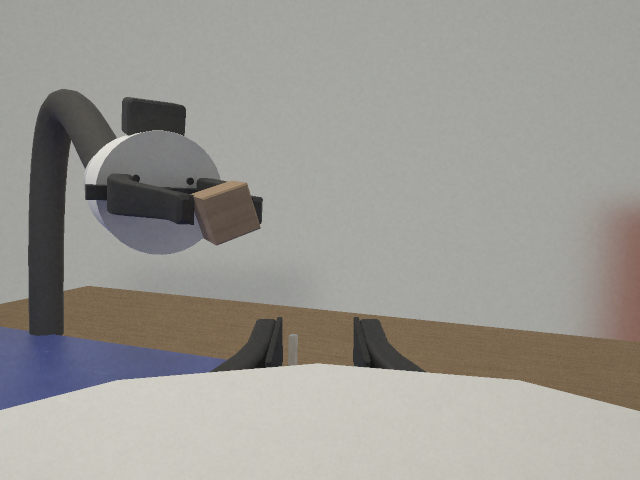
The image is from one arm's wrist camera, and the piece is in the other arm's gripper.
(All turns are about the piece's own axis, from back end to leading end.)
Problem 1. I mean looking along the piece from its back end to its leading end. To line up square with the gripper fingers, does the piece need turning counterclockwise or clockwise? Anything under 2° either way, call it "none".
counterclockwise

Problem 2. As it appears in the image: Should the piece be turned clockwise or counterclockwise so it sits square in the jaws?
clockwise
